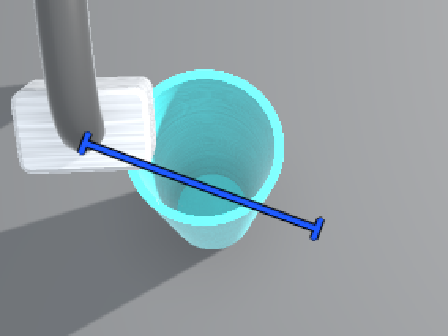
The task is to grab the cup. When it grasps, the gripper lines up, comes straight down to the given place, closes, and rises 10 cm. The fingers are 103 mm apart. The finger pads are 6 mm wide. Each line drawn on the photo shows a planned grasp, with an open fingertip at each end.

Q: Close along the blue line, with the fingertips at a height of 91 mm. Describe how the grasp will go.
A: It's held firmly, and lifts cleanly.
